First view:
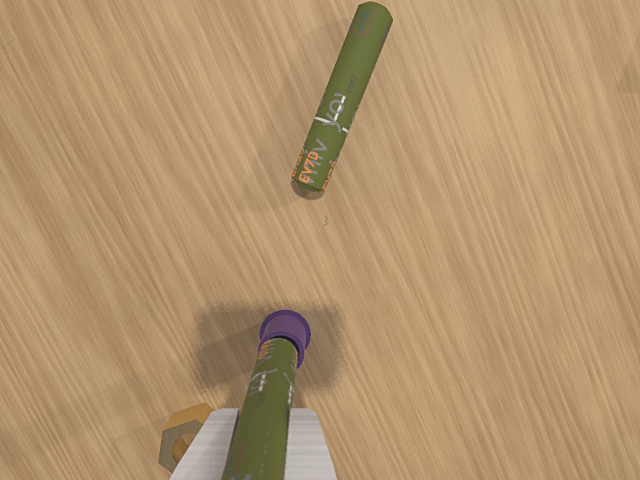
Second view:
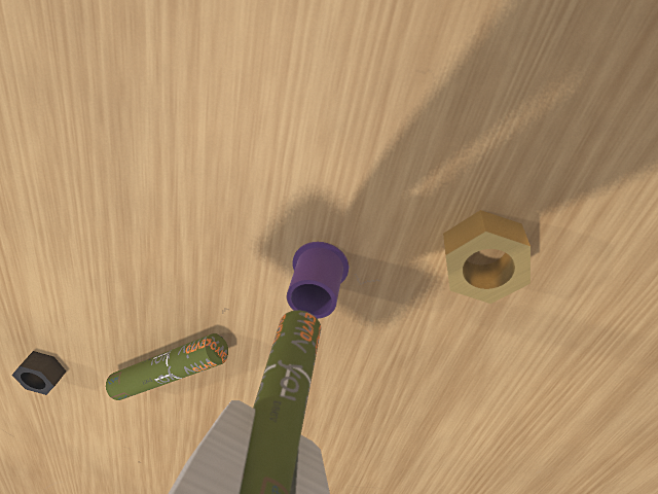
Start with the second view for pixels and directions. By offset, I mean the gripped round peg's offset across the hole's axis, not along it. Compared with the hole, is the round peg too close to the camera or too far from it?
Too far

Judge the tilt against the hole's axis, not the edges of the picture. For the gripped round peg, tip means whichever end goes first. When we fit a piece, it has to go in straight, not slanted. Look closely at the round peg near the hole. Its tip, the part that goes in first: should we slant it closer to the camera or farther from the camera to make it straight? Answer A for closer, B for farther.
A

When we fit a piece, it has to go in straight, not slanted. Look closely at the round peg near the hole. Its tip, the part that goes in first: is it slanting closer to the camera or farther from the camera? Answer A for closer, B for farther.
B

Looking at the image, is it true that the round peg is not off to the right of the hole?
Yes

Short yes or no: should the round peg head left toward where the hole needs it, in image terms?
No
